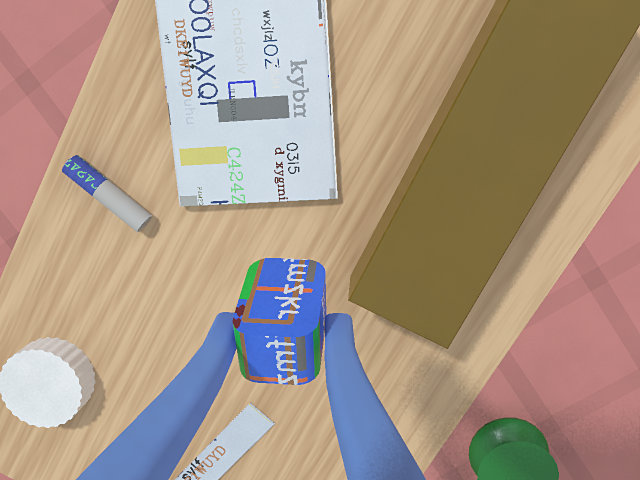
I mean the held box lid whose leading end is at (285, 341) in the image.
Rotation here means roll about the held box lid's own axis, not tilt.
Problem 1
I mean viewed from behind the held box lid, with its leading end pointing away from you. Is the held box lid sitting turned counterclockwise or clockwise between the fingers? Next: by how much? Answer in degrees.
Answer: 4.8 degrees clockwise
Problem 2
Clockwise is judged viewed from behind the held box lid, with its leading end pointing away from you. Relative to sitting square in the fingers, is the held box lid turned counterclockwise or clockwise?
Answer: clockwise
